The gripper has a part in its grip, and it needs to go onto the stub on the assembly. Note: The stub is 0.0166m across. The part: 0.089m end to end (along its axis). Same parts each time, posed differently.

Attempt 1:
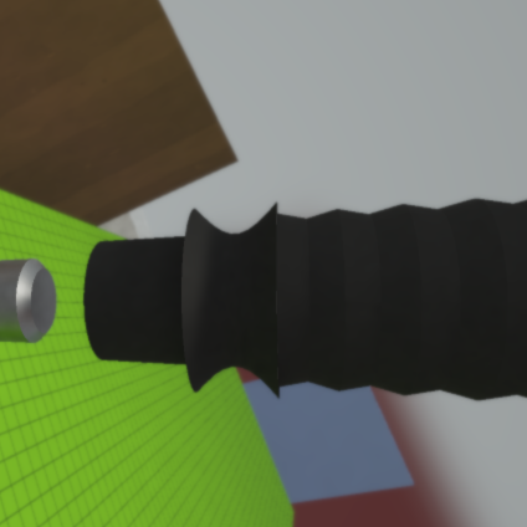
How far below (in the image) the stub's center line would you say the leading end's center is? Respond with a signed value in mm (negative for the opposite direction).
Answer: 0.0

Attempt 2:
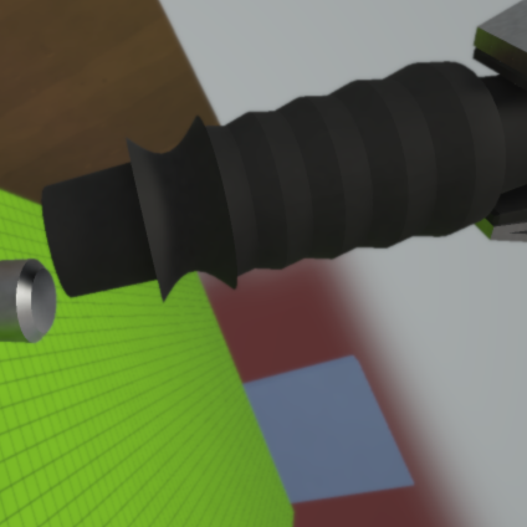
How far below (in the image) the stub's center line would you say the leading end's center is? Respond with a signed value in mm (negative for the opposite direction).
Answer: -11.1

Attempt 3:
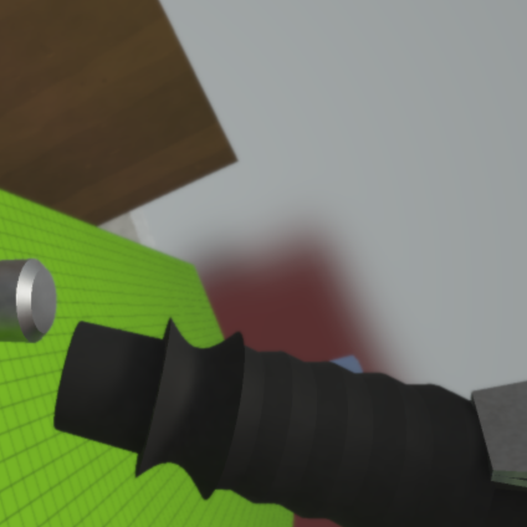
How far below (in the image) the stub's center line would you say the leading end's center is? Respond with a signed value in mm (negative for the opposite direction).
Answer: 14.2

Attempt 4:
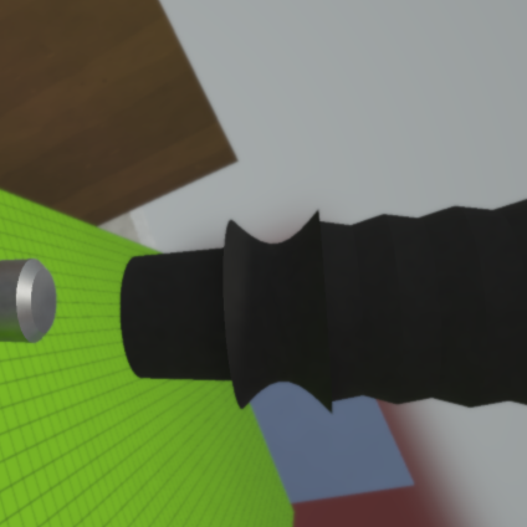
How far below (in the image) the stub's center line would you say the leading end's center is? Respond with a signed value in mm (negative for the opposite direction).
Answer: 2.9

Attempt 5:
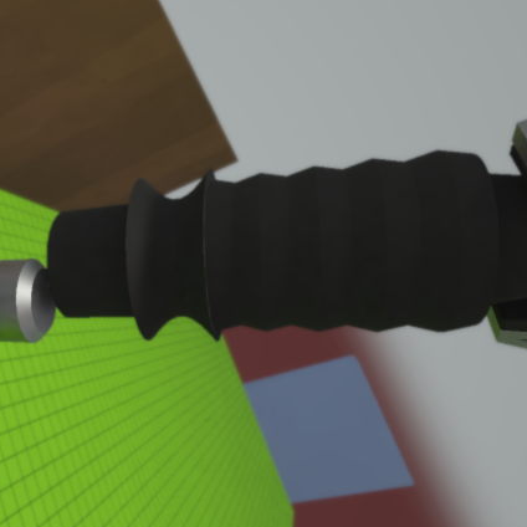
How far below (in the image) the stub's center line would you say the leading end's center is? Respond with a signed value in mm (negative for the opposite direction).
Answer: -7.1

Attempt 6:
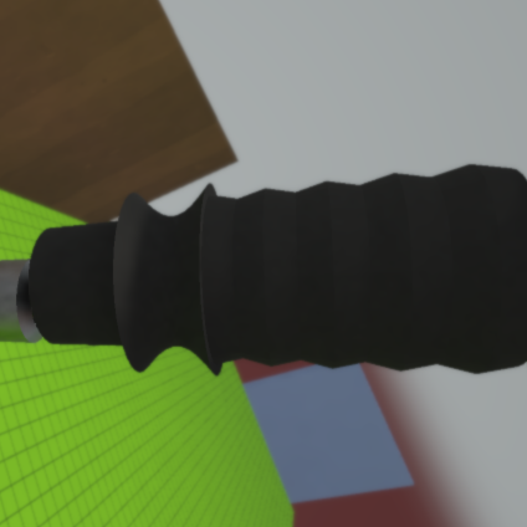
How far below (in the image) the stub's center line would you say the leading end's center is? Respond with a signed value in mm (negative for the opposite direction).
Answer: -2.8

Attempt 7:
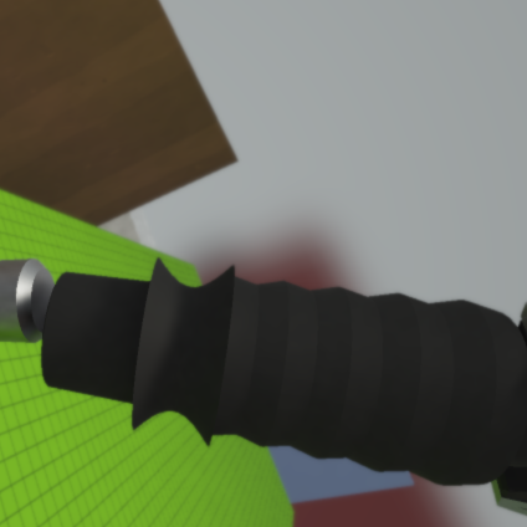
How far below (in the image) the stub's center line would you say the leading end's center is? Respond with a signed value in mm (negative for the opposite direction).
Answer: 5.4

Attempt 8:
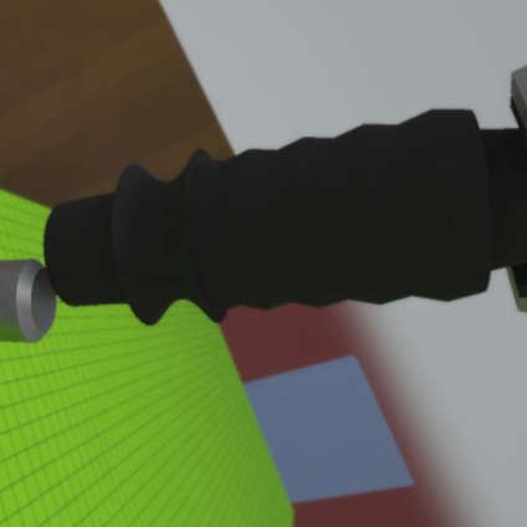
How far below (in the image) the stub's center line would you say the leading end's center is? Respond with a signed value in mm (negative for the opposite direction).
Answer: -9.1
